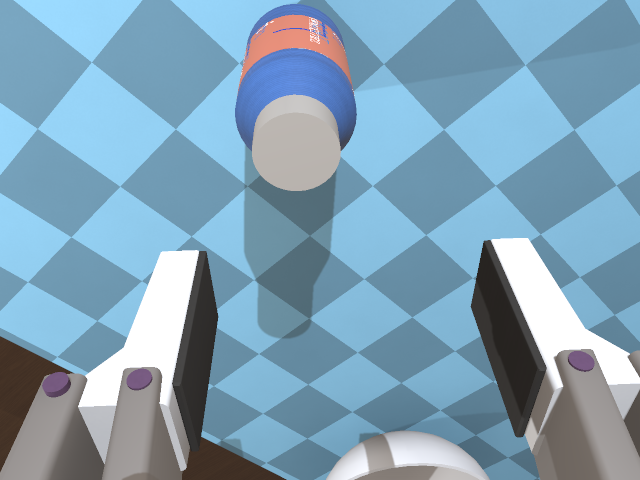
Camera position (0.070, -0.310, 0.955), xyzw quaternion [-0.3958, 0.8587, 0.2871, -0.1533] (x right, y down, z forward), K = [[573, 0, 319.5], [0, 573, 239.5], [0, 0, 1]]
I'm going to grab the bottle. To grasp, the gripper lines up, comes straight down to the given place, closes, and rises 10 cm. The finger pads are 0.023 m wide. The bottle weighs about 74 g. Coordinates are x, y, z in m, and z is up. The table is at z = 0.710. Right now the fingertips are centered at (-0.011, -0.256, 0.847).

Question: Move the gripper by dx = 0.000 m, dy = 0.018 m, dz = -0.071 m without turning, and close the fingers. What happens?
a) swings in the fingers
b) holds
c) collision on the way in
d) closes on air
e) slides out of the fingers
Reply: e
